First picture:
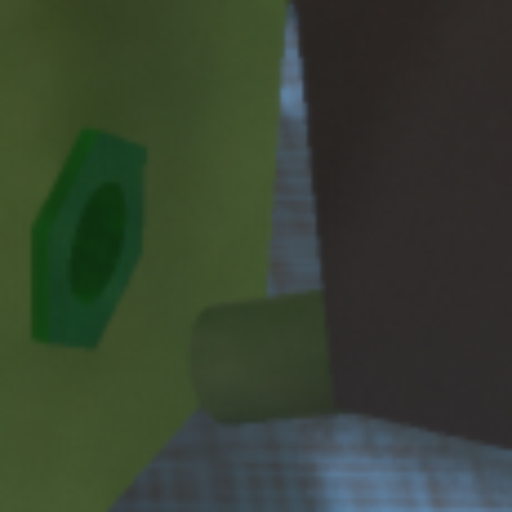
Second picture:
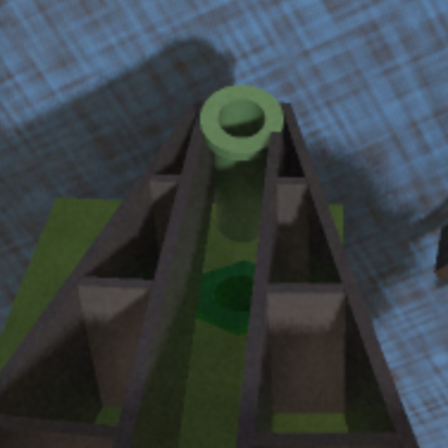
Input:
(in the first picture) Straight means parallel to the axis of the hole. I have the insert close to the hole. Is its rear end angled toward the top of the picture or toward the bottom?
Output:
Top
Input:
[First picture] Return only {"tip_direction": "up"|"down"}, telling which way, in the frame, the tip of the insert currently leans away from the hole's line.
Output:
{"tip_direction": "down"}
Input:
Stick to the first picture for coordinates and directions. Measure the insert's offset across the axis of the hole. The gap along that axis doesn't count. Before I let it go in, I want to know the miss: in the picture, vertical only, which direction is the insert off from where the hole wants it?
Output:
Down
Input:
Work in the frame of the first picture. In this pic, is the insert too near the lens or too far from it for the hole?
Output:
Too far
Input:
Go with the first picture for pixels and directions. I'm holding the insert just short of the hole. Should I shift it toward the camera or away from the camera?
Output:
I should shift it toward the camera.
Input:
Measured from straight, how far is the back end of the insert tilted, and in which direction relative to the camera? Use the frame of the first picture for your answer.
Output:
16°, toward the camera
